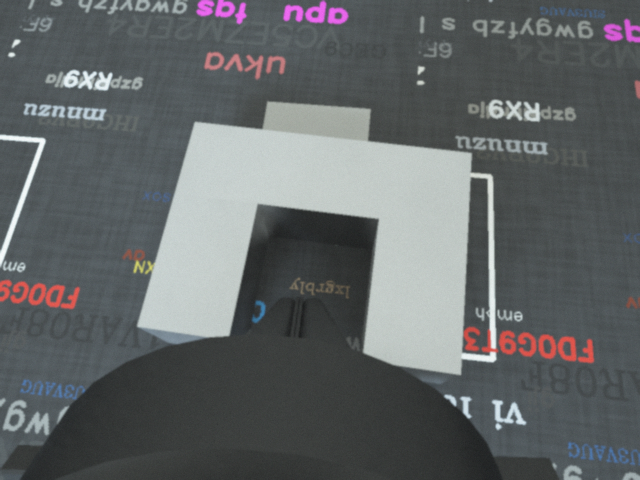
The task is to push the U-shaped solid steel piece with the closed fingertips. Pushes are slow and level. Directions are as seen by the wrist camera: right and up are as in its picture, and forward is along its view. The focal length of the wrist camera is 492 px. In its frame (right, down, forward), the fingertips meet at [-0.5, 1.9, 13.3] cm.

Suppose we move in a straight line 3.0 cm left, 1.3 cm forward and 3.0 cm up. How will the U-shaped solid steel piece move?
It slides, and turns clockwise by about 30° (seen from above).
